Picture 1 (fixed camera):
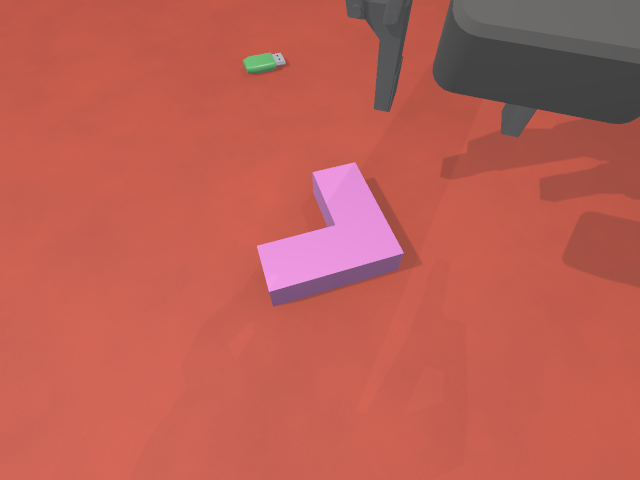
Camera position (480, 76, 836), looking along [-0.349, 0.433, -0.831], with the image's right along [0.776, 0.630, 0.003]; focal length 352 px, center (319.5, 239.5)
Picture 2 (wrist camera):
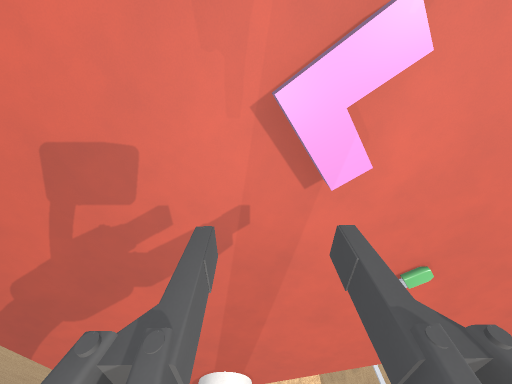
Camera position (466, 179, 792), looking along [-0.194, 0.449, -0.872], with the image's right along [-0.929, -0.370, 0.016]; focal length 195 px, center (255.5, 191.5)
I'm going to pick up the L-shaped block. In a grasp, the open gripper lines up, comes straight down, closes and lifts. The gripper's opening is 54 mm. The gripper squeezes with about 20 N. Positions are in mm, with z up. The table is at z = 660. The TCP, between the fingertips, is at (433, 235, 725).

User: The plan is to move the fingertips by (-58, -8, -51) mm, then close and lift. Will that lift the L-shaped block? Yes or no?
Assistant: No

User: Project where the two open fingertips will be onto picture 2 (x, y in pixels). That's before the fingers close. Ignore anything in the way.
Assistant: (307, 205) and (380, 205)

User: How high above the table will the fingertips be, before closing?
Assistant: 13 mm
